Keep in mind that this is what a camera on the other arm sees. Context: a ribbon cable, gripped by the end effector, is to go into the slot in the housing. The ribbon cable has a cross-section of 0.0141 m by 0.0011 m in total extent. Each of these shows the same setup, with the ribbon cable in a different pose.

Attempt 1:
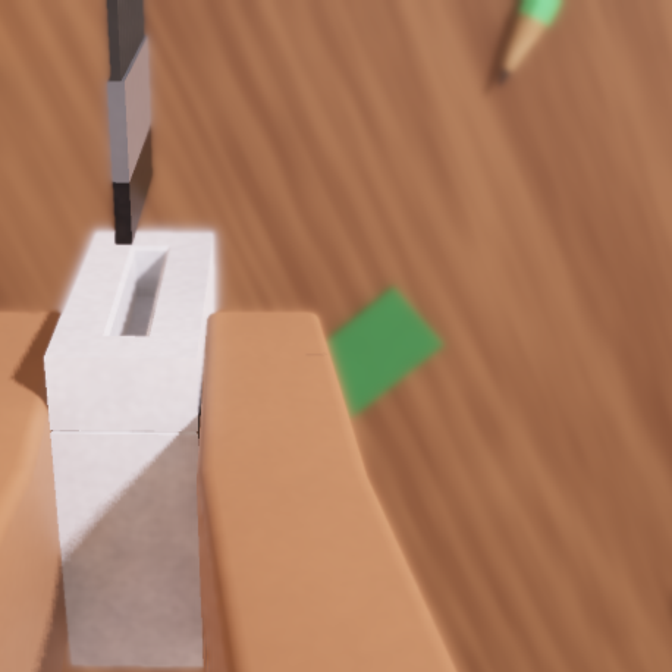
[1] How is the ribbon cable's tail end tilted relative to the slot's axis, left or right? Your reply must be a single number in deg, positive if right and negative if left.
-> 0
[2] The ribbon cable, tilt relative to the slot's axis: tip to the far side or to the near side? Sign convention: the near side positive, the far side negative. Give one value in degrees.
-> 0
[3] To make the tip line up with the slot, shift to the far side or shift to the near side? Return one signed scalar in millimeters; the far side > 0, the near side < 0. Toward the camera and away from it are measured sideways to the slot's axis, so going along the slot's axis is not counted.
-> 0.0
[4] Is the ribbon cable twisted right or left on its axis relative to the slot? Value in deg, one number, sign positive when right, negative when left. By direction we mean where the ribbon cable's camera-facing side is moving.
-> 0
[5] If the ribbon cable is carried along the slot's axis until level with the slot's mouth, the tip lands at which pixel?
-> [139, 286]

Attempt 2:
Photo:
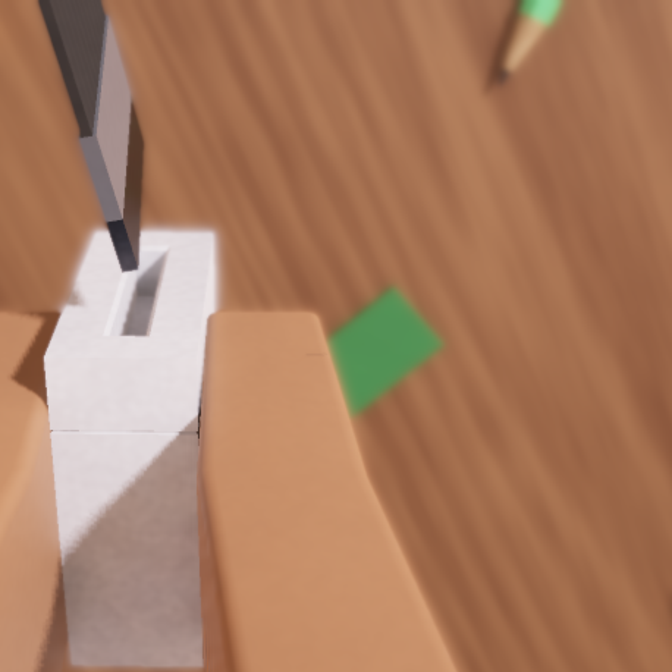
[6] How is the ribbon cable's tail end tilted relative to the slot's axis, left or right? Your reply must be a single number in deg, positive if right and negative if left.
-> -12
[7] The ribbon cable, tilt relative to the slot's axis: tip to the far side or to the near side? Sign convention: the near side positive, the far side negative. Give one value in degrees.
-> -17
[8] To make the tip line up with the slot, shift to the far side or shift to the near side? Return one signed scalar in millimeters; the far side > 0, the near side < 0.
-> 0.2
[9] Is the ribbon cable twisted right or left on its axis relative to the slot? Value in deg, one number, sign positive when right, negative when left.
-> 2
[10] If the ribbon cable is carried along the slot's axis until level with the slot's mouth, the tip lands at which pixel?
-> [138, 287]

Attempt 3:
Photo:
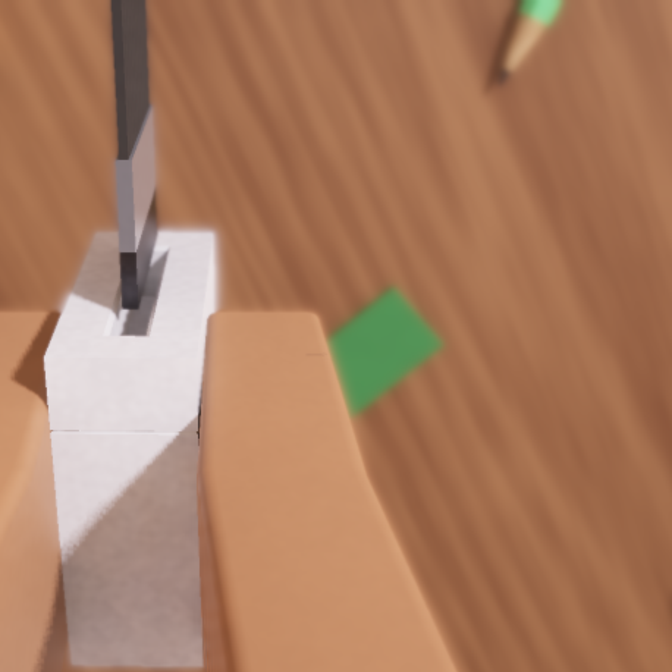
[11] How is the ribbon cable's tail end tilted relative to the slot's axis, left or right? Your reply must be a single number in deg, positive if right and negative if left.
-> 0
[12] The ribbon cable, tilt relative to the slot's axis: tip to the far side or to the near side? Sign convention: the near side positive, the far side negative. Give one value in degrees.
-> 0
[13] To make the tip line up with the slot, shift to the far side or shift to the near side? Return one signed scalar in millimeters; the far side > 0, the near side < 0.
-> -2.3
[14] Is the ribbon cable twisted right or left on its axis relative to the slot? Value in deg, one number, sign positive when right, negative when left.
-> 0
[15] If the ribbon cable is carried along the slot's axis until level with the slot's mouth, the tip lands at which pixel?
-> [141, 274]

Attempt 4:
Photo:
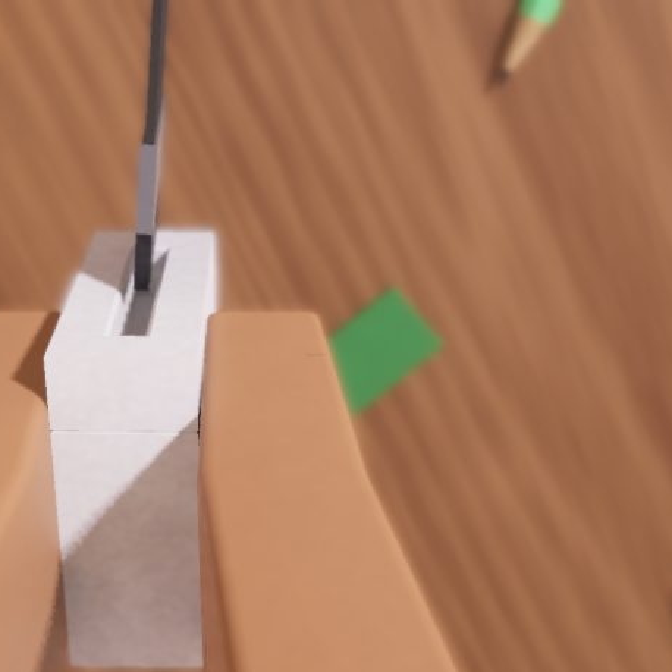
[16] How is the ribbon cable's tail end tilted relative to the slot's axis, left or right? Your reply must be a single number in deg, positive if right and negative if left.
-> 5
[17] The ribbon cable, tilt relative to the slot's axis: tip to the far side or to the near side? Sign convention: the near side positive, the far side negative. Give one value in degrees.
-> 1
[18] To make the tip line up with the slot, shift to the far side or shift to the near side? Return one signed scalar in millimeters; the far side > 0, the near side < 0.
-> -5.3
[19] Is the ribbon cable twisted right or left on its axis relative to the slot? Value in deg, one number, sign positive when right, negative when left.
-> 3
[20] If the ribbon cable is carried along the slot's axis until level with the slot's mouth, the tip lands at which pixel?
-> [146, 258]

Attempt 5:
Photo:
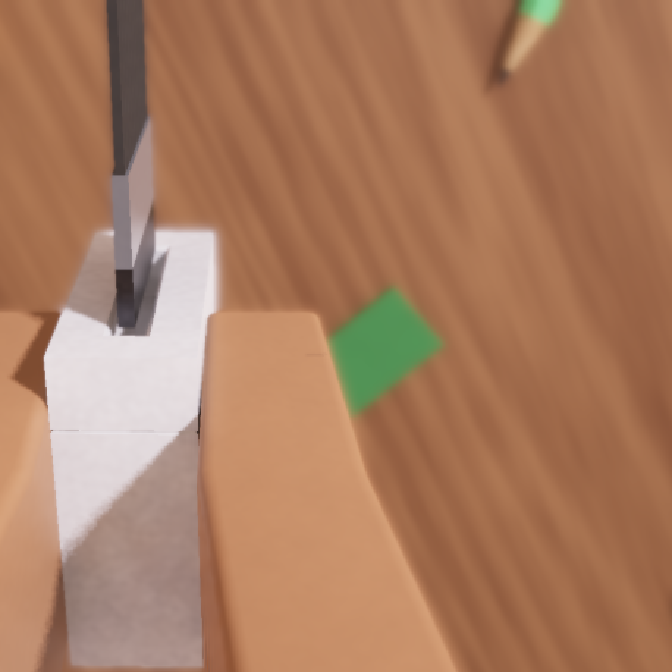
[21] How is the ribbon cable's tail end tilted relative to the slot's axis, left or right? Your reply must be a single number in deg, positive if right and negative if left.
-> 0
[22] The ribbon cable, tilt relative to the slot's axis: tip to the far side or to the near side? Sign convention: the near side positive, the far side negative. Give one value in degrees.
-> 0
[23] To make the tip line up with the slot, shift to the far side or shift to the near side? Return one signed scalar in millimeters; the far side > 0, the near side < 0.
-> 0.1
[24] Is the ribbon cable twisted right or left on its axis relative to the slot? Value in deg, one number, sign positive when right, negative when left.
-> 0
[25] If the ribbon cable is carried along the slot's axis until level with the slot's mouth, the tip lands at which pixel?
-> [138, 287]

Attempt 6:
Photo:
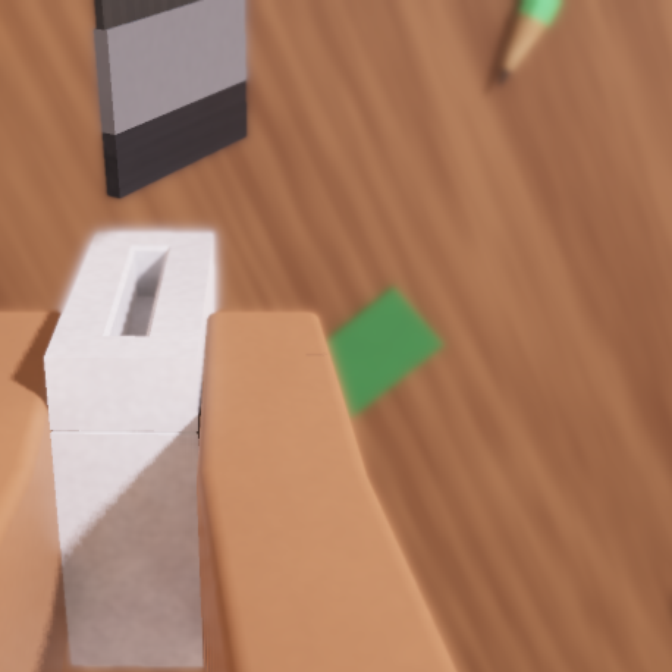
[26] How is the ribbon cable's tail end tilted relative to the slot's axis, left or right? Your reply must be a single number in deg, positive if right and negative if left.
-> -1
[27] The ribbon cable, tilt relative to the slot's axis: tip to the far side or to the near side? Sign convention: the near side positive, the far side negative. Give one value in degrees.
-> -2
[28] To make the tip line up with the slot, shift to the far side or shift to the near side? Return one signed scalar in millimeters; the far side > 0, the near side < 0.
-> 1.4
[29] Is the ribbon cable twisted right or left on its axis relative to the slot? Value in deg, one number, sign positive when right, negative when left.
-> -32
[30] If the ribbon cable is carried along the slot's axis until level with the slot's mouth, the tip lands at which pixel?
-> [185, 293]

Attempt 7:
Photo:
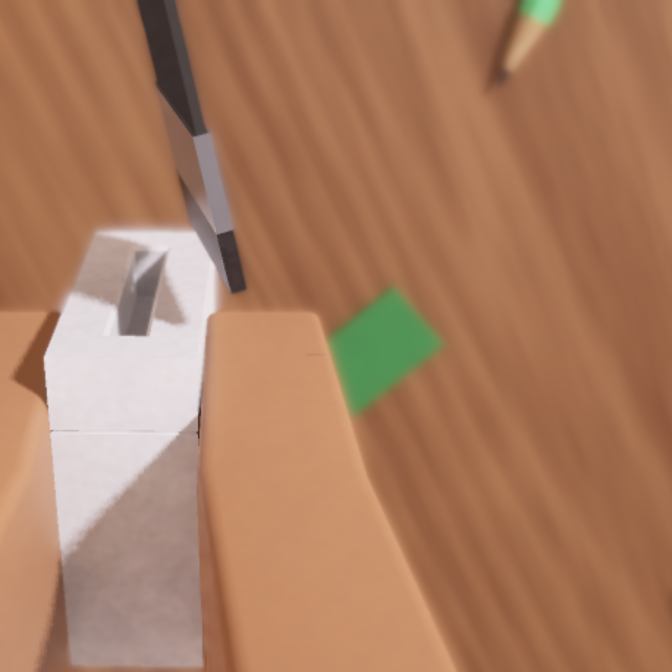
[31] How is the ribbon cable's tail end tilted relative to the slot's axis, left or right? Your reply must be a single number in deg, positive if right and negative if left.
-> -12
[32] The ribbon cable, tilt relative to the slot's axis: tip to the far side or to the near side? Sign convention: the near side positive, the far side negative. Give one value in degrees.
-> -2
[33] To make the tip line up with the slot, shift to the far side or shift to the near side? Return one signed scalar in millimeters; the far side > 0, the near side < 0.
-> 3.1
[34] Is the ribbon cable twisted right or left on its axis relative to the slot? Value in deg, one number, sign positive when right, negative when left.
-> 14
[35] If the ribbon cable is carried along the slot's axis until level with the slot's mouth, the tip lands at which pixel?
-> [216, 302]

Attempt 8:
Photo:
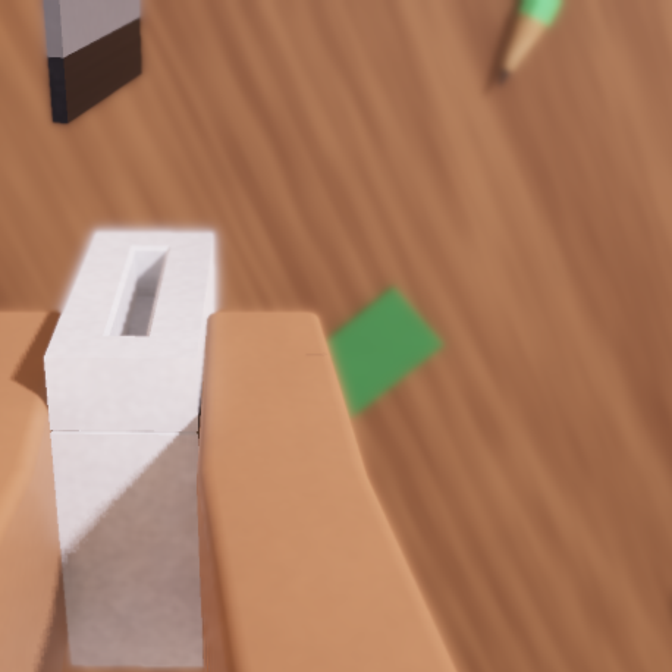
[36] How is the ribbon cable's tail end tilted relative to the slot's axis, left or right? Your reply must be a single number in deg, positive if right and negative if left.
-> 0
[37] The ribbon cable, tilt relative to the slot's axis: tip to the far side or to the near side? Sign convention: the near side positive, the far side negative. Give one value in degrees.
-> 0
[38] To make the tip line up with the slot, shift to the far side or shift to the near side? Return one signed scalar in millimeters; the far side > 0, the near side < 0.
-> -2.2
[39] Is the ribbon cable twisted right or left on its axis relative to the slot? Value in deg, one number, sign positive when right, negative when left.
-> -13
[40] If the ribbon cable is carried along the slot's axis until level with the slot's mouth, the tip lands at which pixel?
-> [111, 276]
